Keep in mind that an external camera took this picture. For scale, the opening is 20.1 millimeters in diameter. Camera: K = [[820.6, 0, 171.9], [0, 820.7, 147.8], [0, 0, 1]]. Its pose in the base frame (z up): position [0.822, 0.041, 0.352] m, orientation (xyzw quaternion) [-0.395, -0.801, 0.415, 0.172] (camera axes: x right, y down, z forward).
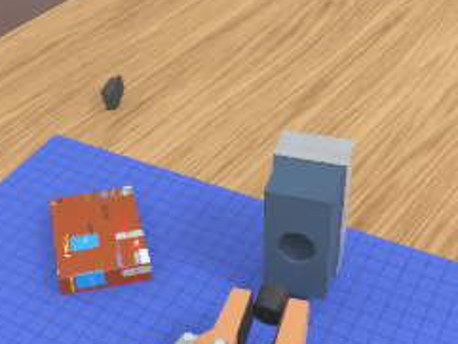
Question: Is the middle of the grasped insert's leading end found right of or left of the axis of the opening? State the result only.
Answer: Left
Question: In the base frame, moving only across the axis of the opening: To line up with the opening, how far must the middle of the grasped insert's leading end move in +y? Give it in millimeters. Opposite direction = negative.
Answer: 3.0
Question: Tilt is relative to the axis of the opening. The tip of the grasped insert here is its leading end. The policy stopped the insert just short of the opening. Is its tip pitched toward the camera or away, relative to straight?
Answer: Its tip is pitched toward the camera.
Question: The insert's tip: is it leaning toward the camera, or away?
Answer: toward
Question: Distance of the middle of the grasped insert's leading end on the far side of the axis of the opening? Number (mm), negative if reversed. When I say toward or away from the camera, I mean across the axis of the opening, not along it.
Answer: 3.0
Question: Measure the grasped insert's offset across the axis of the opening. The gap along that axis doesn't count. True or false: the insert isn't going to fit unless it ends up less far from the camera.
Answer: True
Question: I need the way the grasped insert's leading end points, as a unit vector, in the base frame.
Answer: [-0.94, -0.28, 0.19]
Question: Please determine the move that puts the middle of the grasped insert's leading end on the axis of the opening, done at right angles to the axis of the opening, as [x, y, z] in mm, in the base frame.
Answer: [-1.1, 3.0, 2.5]
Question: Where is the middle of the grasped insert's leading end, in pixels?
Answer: x=276, y=291
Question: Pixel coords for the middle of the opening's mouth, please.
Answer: x=295, y=248
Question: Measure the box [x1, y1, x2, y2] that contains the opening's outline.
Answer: [277, 233, 314, 261]
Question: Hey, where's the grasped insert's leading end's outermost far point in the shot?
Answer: x=273, y=299
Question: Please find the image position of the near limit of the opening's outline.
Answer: x=300, y=235
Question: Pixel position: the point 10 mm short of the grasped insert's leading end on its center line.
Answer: x=270, y=308
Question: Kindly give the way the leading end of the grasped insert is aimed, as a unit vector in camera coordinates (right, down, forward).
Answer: [0.36, -0.71, 0.61]
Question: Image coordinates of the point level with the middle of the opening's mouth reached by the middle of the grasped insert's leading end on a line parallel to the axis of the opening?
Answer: x=289, y=250
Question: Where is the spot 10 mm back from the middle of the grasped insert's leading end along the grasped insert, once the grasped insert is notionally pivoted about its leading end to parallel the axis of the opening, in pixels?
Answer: x=271, y=306
